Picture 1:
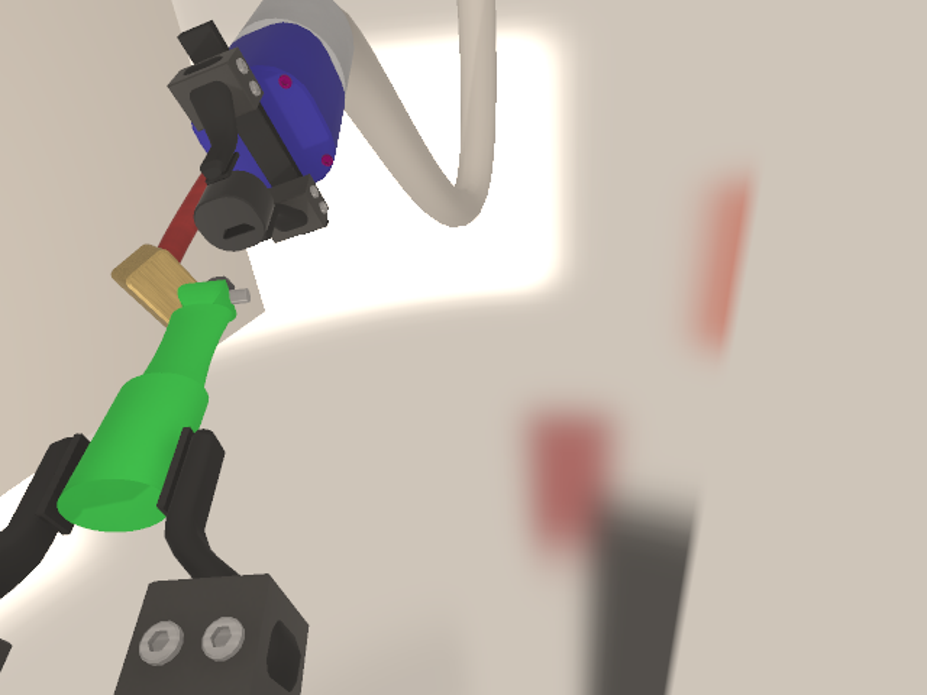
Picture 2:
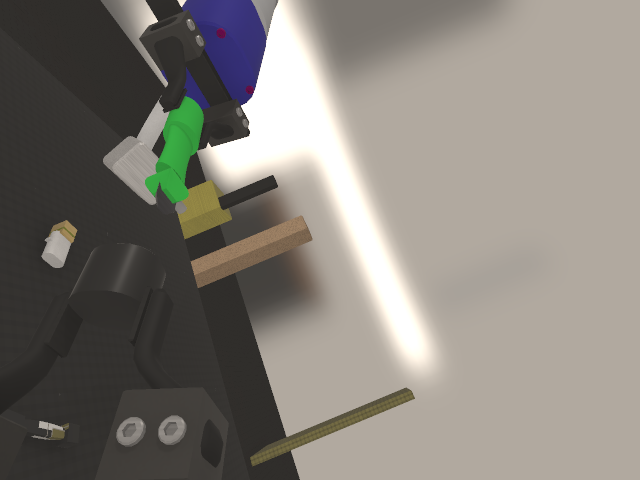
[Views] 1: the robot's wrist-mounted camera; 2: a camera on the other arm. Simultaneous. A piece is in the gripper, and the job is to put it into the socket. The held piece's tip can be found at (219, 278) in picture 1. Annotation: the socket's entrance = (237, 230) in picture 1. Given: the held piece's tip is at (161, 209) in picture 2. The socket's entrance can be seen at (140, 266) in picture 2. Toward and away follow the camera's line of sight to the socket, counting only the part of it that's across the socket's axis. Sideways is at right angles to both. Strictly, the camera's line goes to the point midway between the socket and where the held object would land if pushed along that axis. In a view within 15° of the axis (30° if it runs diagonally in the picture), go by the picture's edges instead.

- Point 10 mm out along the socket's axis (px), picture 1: (230, 247)
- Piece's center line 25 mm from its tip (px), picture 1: (198, 324)
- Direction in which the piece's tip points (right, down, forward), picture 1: [-0.14, -0.58, 0.80]
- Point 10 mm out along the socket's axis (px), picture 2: (148, 242)
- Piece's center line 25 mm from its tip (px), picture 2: (171, 172)
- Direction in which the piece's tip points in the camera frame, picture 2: [0.14, 0.67, -0.73]
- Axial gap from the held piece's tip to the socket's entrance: 25.4 mm
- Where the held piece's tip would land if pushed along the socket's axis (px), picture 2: (140, 266)
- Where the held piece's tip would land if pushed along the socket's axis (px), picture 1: (237, 231)
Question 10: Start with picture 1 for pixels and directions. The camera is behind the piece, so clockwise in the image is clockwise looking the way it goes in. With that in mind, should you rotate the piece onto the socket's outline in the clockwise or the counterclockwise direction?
Rotate it in the counterclockwise direction.
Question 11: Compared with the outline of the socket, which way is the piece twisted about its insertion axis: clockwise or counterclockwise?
It's twisted clockwise.
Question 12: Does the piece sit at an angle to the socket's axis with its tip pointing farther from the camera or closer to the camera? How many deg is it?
9° farther
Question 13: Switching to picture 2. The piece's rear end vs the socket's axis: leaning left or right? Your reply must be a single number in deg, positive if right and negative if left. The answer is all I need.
-3
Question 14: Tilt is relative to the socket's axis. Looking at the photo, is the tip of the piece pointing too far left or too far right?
It's pointing too far right.
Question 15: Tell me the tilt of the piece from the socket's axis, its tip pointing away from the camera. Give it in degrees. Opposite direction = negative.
-9
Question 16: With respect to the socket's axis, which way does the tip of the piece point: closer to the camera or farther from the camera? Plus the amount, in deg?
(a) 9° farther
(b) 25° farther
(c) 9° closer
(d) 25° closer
c
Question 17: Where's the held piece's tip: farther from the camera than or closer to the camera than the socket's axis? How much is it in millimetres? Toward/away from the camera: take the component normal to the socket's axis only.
0.3 mm closer
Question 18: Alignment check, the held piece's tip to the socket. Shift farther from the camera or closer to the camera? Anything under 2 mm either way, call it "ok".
ok
